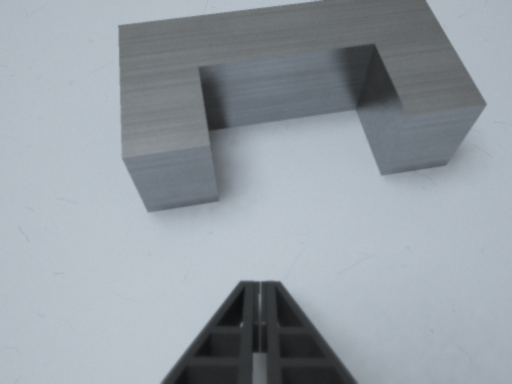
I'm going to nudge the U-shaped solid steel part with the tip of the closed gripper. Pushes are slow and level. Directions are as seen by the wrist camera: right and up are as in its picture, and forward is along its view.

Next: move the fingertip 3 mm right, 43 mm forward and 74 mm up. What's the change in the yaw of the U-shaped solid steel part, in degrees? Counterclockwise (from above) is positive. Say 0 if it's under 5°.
-15
